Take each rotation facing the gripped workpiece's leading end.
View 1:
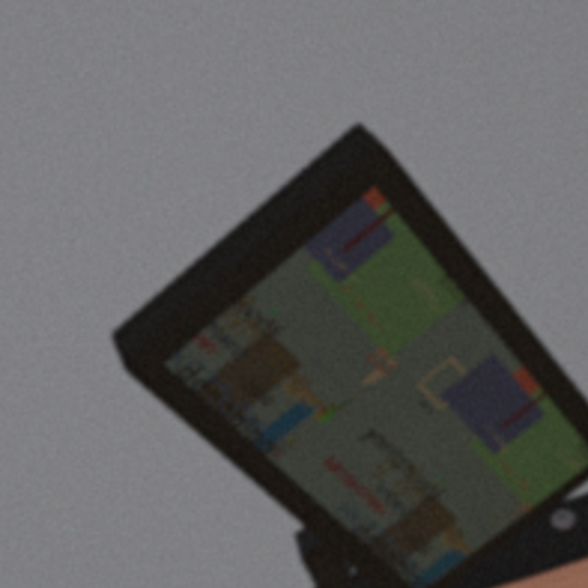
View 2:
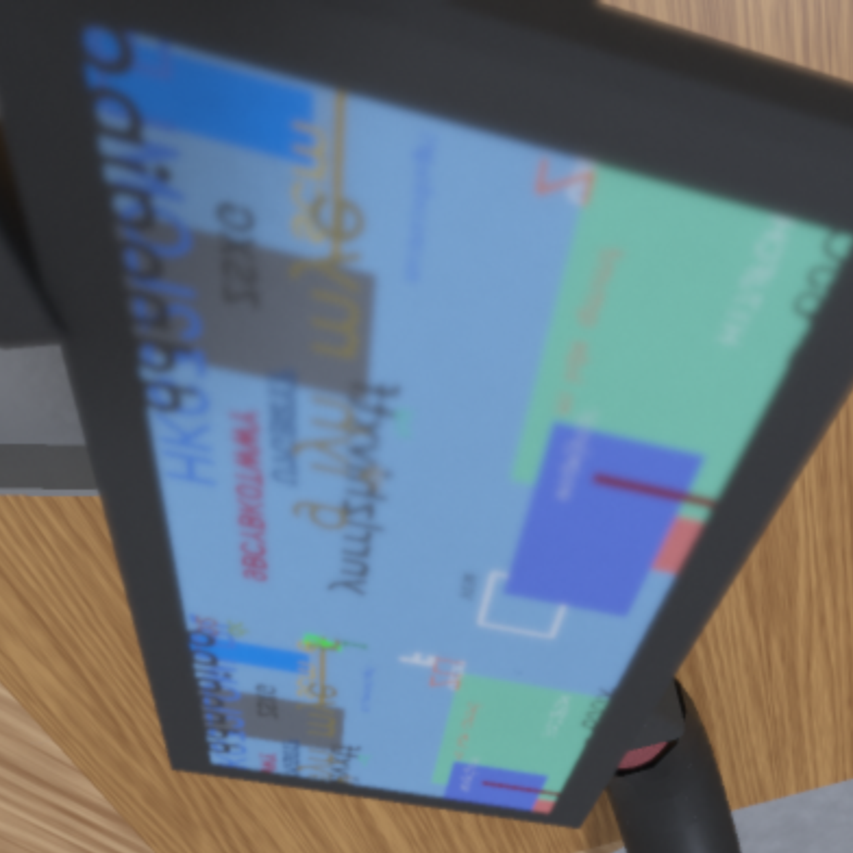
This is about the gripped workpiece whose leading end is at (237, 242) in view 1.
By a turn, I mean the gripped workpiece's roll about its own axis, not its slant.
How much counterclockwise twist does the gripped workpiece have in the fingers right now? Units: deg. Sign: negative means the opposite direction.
11

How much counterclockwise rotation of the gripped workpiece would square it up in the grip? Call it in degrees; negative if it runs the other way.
-11
